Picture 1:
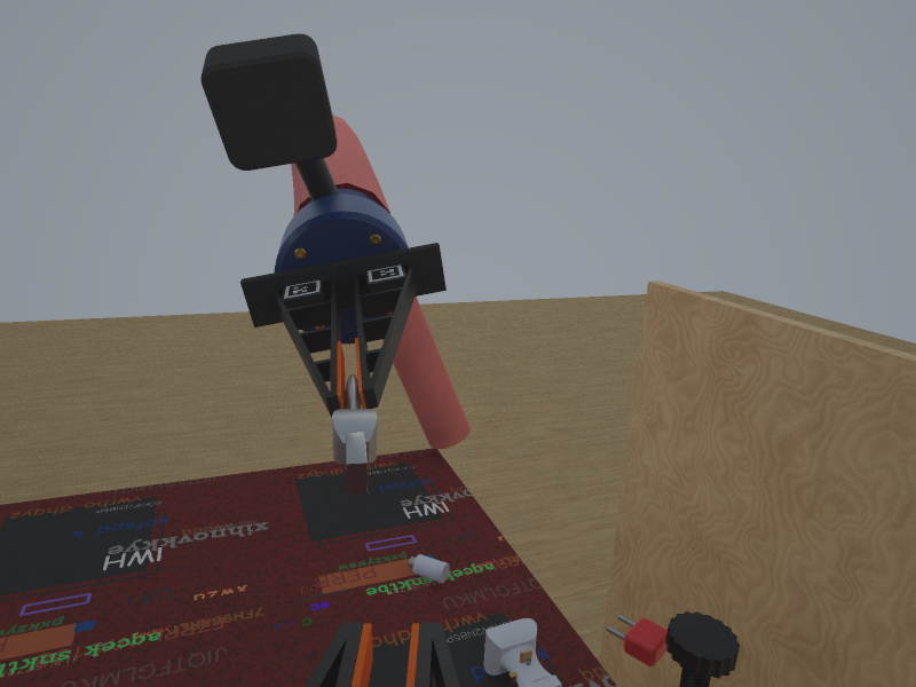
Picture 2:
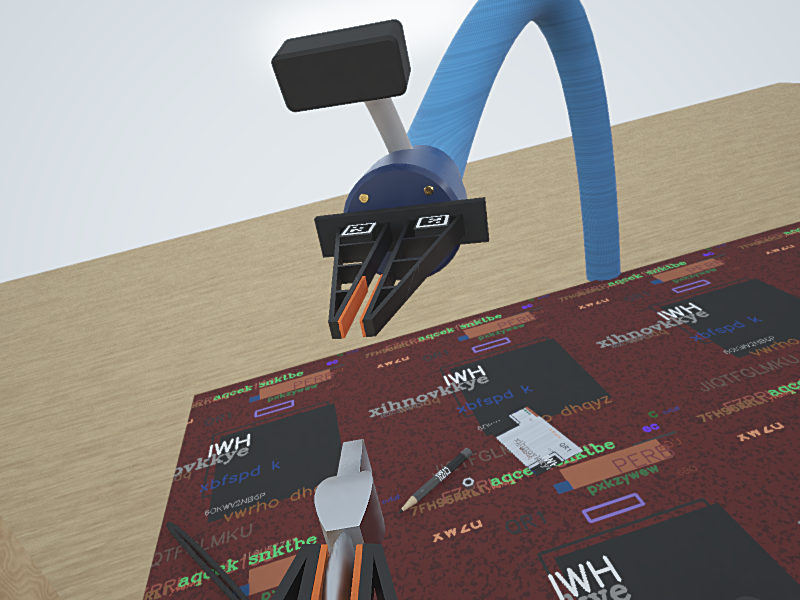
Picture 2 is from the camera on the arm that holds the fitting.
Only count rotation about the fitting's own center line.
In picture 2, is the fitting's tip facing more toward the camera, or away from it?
Away
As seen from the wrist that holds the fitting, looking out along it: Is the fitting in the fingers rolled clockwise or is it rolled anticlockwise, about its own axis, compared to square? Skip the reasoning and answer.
Anticlockwise
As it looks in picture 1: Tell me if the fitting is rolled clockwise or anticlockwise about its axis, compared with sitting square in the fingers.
Clockwise
